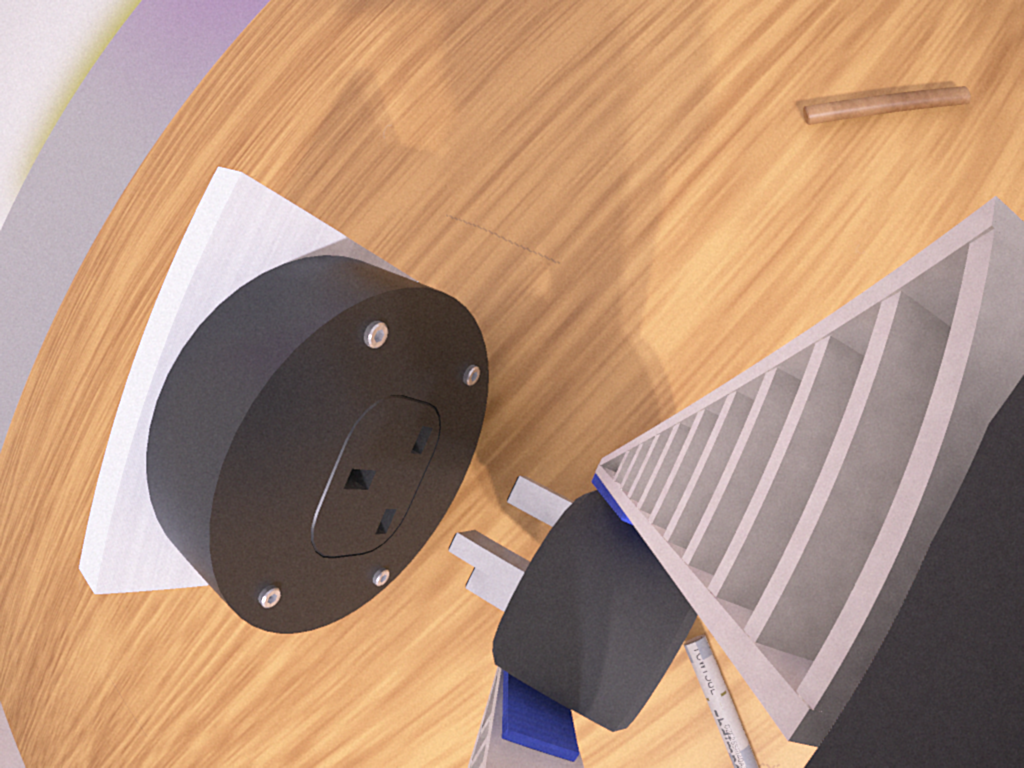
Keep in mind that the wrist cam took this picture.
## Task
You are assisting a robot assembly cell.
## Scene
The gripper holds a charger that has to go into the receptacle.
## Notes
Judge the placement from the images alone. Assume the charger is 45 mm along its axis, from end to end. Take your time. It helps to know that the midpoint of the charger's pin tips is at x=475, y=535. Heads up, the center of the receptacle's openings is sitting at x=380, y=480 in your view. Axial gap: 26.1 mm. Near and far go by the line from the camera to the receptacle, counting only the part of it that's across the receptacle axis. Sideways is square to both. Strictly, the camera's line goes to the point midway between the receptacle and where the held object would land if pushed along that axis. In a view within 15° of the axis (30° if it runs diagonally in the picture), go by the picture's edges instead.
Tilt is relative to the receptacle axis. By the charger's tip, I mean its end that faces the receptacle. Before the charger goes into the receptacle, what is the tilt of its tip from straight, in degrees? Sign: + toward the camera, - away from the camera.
+2°
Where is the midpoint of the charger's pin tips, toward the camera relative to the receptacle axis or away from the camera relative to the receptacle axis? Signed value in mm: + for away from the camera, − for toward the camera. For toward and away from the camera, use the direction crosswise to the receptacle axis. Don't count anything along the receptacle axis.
+0.3
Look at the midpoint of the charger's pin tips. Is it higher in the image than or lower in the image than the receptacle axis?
higher
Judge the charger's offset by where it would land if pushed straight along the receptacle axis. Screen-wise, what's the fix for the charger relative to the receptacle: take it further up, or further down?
Take it further down on the screen.
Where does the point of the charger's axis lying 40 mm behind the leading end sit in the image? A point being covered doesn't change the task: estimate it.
x=650, y=631
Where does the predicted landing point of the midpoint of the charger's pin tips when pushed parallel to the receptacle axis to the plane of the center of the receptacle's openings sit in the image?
x=383, y=477
